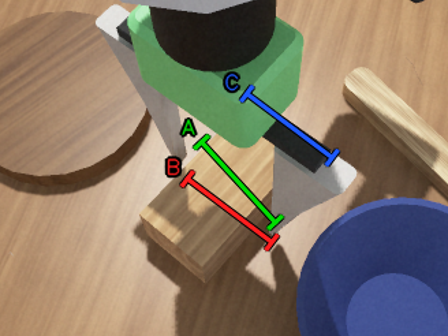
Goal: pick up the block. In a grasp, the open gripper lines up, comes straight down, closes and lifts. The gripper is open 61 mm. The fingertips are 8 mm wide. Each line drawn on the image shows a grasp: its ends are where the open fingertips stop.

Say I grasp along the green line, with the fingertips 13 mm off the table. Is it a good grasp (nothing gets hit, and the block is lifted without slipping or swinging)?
Yes
